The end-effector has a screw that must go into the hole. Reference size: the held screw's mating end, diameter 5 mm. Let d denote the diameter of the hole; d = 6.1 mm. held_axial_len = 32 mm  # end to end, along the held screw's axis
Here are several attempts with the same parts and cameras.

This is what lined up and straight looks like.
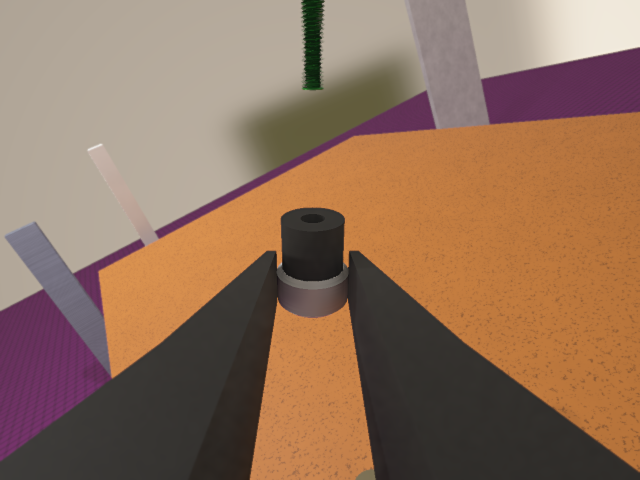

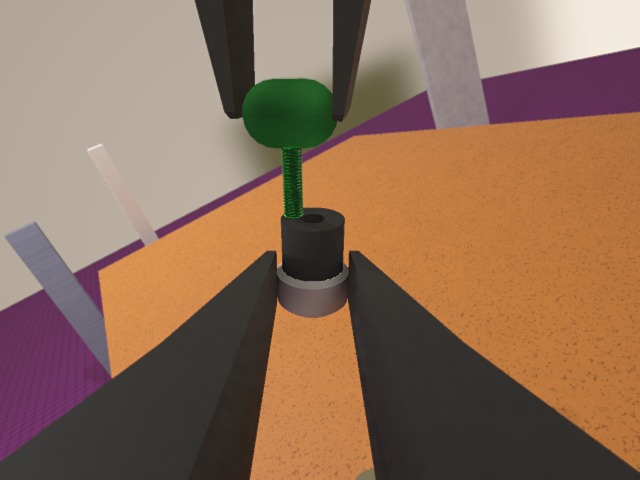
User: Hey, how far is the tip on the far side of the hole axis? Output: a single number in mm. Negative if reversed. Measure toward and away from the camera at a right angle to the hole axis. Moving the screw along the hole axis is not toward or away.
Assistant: 1.6
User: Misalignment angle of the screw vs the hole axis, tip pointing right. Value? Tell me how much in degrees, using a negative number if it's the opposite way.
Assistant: 0
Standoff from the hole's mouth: 0.2 mm

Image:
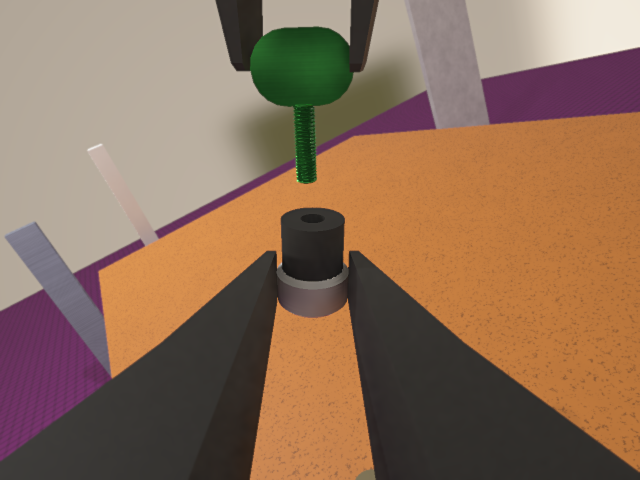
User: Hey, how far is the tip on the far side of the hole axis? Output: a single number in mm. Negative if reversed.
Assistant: -0.3
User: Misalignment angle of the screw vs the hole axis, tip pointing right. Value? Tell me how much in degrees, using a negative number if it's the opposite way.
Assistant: 2
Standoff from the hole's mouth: 9.9 mm

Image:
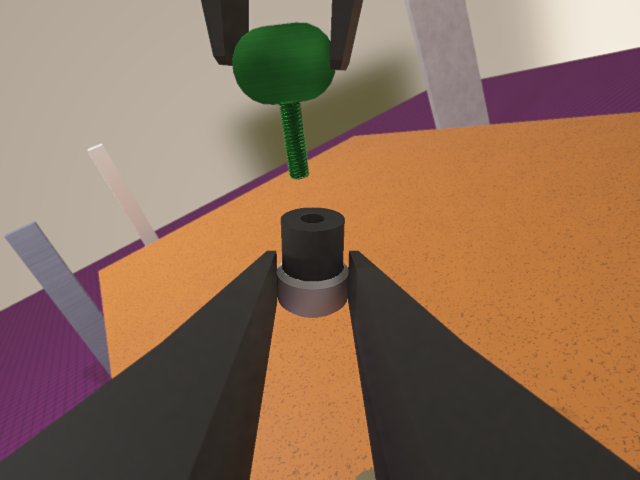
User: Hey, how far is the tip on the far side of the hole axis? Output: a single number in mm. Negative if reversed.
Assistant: 1.0
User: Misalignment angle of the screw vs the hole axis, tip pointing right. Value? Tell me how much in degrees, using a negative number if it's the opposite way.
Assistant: 6
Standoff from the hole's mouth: 10.6 mm

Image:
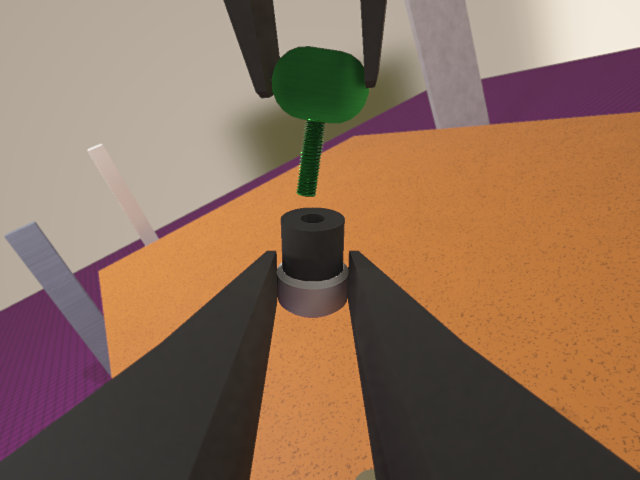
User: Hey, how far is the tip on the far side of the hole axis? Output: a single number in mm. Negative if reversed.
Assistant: 0.2
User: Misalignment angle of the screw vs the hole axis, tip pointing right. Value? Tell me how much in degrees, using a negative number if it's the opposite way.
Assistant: -8
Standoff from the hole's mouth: 6.2 mm

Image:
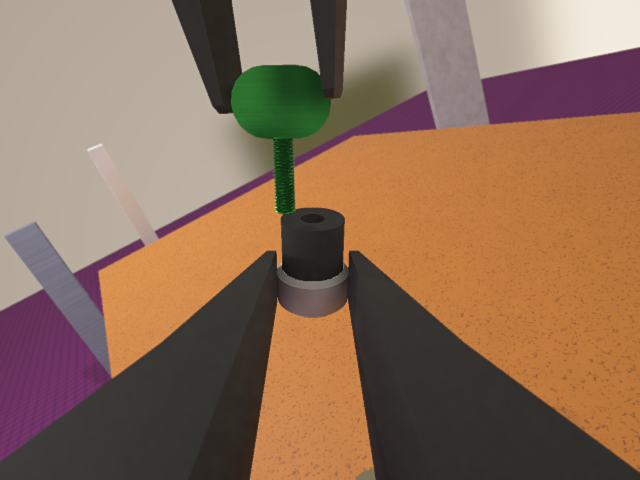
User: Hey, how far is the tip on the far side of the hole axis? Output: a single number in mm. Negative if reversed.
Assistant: -2.4
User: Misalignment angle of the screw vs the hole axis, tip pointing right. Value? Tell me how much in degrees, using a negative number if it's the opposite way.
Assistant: 0
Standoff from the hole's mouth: 2.9 mm

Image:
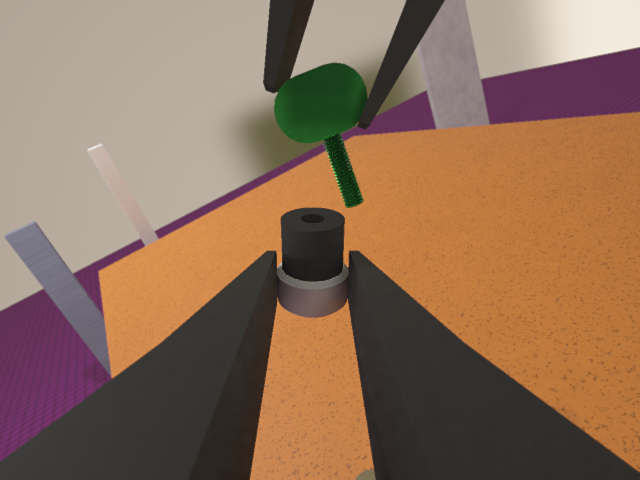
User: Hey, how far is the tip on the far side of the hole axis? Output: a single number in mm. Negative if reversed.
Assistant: 0.9
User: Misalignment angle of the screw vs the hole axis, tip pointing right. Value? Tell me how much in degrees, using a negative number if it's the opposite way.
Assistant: 21
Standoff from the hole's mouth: 3.7 mm

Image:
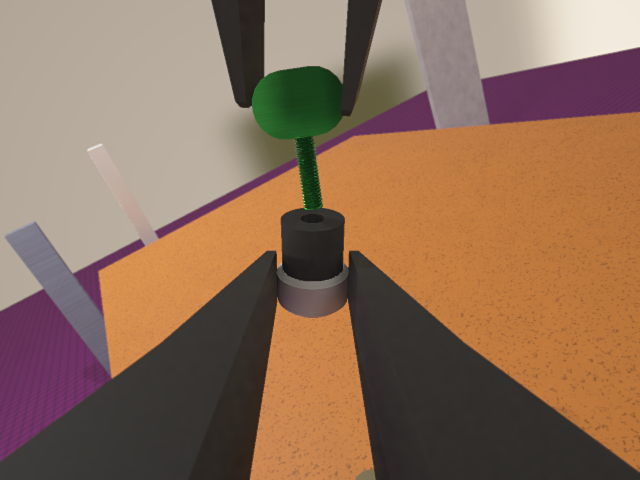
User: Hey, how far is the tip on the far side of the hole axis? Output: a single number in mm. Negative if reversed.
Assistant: 1.2
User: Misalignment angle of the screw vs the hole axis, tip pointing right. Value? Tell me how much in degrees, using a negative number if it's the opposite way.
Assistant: 8
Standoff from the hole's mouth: 2.4 mm
